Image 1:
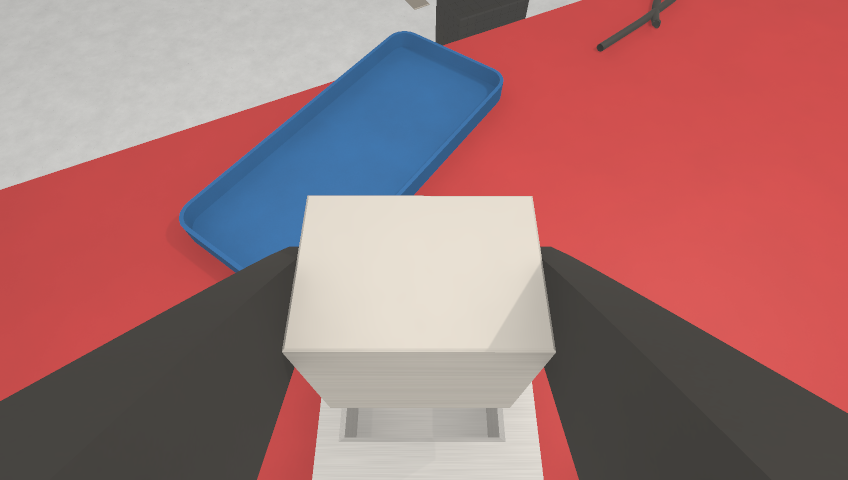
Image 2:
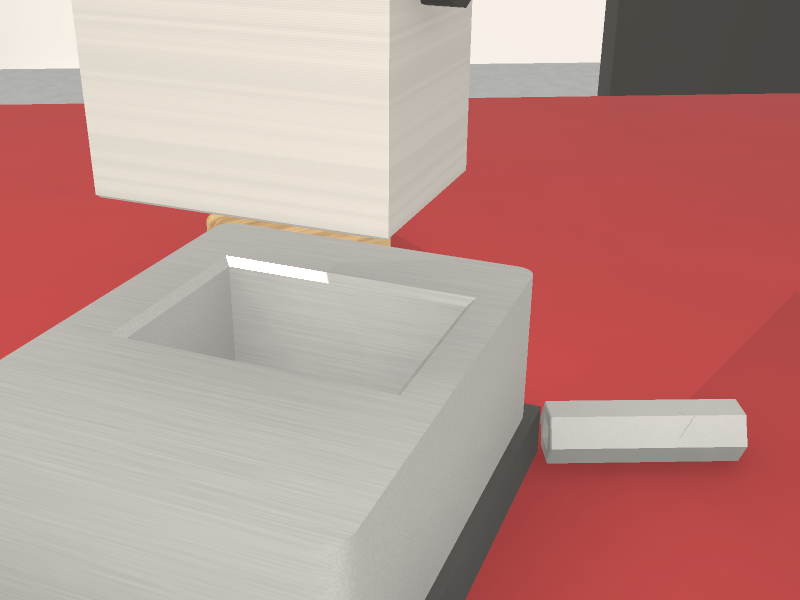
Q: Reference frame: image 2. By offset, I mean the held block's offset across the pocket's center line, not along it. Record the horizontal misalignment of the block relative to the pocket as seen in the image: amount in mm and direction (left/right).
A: 1.4 mm left
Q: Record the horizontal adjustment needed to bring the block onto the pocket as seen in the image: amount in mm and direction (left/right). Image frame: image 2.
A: 1.4 mm right
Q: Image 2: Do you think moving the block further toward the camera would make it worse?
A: Yes
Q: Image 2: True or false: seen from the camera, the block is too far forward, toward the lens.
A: True
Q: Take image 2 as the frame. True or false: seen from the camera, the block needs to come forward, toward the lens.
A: False
